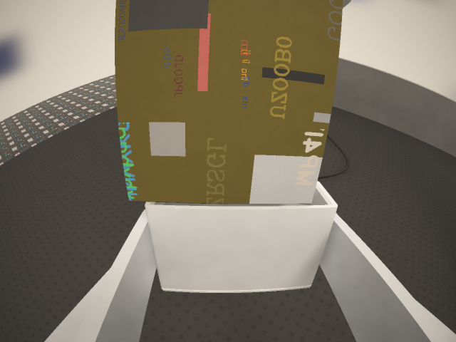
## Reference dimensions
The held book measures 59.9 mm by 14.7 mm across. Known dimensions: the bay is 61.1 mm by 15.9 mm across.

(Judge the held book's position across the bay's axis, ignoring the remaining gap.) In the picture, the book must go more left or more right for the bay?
More right
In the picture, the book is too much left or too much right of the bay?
Too much left
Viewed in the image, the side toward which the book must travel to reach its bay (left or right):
Right
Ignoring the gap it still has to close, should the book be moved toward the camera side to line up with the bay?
No
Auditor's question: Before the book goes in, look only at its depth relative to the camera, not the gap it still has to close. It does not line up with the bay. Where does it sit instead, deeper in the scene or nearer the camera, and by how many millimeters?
Nearer the camera, 4.2 mm
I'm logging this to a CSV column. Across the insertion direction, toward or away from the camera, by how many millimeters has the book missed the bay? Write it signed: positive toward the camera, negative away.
4.2
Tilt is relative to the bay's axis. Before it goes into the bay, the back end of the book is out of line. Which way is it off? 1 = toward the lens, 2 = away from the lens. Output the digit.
1
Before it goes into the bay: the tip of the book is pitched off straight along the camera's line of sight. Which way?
Away from the lens
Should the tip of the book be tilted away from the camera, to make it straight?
No
